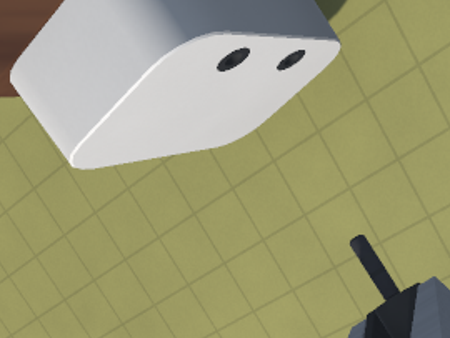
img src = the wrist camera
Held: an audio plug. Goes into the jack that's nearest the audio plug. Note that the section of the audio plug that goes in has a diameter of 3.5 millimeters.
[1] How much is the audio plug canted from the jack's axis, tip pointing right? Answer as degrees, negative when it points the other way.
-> 1
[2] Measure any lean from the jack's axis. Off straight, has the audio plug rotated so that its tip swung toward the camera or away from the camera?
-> Away from the camera
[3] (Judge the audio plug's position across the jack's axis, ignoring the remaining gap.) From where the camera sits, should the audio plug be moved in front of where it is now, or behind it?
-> behind
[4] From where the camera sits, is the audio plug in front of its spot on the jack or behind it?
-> in front
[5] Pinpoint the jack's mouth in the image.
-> (233, 59)
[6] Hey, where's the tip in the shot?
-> (355, 237)
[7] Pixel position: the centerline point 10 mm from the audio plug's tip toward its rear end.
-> (382, 280)
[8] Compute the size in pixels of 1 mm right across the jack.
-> 5.1
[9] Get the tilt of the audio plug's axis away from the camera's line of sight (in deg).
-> 80
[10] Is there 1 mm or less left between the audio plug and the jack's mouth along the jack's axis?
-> No
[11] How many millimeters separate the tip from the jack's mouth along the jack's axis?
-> 41.5 mm
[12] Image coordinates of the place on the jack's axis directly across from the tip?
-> (354, 240)
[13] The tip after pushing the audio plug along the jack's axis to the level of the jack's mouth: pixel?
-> (230, 50)
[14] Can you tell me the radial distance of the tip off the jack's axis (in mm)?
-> 4.9
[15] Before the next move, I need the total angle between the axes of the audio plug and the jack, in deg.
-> 6
